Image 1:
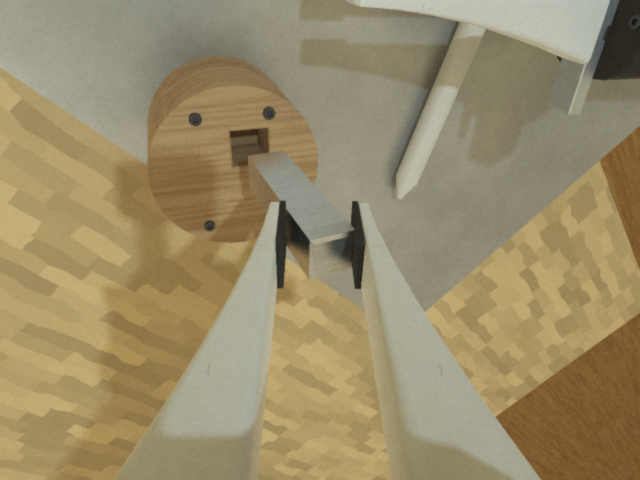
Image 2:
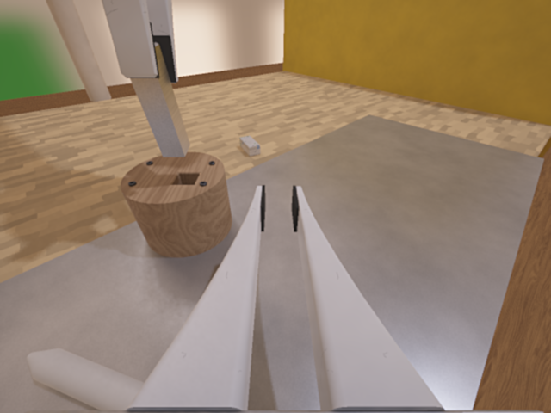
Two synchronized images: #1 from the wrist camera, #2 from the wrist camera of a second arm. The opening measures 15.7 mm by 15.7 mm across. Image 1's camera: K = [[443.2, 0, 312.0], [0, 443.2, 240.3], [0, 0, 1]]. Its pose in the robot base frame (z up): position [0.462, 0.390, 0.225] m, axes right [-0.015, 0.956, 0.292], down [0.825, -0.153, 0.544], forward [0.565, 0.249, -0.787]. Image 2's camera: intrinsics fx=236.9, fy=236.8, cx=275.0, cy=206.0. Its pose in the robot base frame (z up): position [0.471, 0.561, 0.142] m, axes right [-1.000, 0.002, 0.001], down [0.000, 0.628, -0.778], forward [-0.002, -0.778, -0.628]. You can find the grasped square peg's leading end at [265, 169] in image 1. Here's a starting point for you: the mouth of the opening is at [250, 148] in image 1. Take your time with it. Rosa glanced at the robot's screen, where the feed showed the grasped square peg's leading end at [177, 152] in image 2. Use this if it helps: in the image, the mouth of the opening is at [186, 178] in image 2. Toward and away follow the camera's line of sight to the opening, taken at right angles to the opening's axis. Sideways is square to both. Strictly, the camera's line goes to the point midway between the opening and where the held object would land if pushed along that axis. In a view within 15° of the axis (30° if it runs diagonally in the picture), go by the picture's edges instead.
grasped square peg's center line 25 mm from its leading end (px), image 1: [289, 200]
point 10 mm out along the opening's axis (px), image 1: [255, 158]
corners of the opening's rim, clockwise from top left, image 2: [178, 172], [199, 172], [194, 184], [171, 184]
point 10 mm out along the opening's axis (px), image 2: [182, 165]
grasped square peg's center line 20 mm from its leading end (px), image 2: [166, 123]
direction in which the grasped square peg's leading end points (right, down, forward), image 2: [0.02, 0.70, 0.71]
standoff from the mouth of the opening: 21.0 mm
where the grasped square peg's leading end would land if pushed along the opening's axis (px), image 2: [185, 179]
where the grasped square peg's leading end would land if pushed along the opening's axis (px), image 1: [255, 148]
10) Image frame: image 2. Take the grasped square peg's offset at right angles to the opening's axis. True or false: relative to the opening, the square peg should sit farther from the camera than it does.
True
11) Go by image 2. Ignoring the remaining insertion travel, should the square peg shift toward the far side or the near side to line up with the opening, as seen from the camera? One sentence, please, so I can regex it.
It should shift toward the far side.
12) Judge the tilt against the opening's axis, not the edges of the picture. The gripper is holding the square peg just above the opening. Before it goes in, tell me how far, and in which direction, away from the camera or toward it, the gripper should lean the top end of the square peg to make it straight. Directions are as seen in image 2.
5.6 degrees, away from the camera
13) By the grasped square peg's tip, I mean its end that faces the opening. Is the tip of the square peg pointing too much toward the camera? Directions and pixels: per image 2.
No
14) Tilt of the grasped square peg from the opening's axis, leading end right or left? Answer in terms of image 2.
right
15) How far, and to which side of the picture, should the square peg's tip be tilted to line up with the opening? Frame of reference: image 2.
3.8° to the left
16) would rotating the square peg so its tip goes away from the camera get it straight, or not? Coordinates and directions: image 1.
yes
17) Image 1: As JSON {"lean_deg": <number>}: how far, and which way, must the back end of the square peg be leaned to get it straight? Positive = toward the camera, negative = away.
{"lean_deg": 3.5}
